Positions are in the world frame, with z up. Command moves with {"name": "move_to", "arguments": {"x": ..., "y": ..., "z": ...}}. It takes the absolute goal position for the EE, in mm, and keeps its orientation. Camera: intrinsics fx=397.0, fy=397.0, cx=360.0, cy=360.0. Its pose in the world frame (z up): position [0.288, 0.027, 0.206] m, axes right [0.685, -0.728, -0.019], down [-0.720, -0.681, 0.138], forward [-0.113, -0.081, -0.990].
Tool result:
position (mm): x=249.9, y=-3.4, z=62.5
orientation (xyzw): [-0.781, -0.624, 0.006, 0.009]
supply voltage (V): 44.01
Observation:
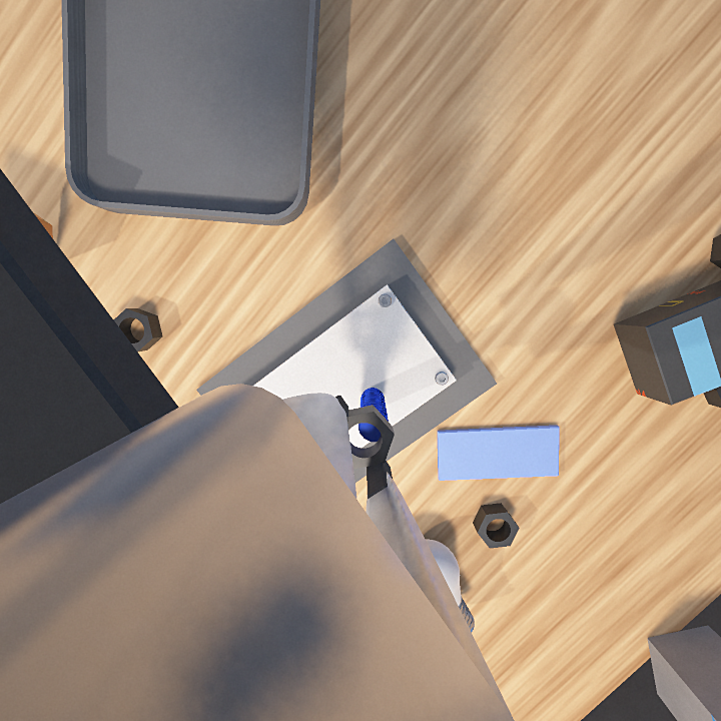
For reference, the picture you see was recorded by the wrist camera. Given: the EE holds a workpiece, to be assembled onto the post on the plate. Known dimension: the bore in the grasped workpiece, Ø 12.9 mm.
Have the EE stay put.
{"name": "move_to", "arguments": {"x": 249.9, "y": -3.4, "z": 62.5}}
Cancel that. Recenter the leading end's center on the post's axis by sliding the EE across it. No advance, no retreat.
{"name": "move_to", "arguments": {"x": 253.6, "y": -5.2, "z": 62.5}}
